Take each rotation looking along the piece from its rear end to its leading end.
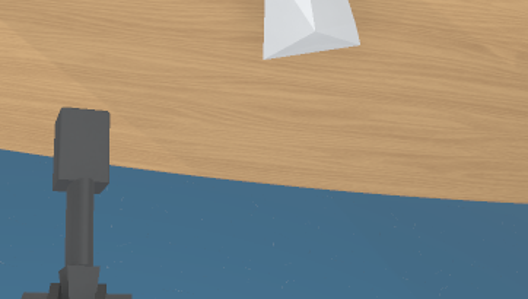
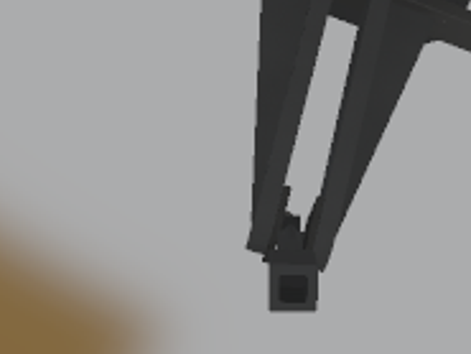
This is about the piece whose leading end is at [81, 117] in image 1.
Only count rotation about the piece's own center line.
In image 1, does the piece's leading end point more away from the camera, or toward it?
away
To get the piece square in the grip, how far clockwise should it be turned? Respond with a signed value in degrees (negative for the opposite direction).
-16
